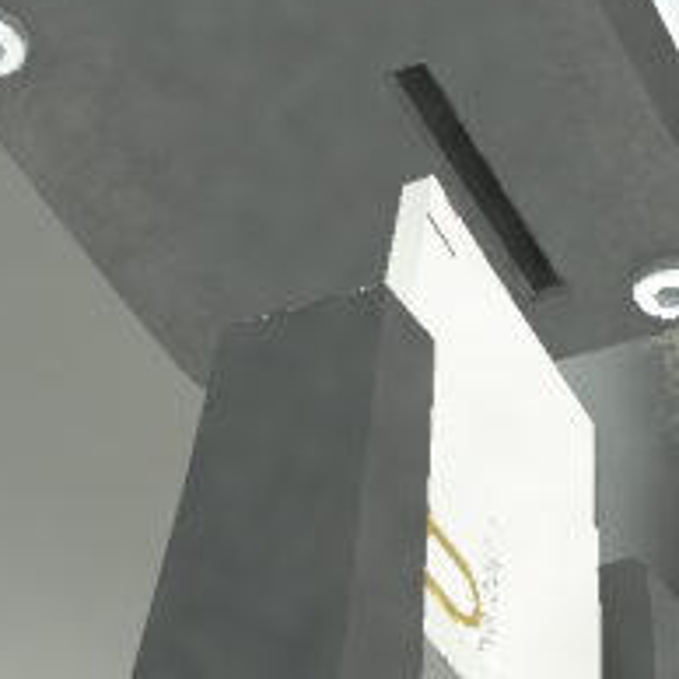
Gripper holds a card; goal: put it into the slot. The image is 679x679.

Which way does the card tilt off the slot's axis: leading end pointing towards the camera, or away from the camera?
Away

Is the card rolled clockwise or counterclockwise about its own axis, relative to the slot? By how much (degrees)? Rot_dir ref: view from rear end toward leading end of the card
Counterclockwise, 3°

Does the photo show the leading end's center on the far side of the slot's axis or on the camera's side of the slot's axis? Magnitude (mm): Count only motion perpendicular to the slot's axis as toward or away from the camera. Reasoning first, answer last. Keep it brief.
Leading end at [504, 313], slot at [481, 190]
Gap along the axis ≈ 12.5 mm
Pushed straight in, it lands at [509, 188]
Its miss has a component of 3.3 px towards the camera
Scale that way ≈ 9.74 px/mm
Offset = 3.3 / 9.74 = 0.3 mm
So: Camera's side, 0.3 mm

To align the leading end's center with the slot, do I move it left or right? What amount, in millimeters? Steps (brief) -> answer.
Leading end at [504, 313], slot at [481, 190]
Gap along the axis ≈ 12.5 mm
Pushed straight in, it lands at [509, 188]
Its miss has a component of 27.8 px right
Scale that way ≈ 13.99 px/mm
Offset = 27.8 / 13.99 = 2.0 mm
So: Left, 2.0 mm
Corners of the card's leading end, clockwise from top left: [403, 184], [433, 173], [597, 428], [569, 437]
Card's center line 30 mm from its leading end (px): [480, 644]
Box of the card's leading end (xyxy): [403, 173, 597, 437]
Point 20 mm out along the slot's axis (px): [468, 400]
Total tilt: 11°
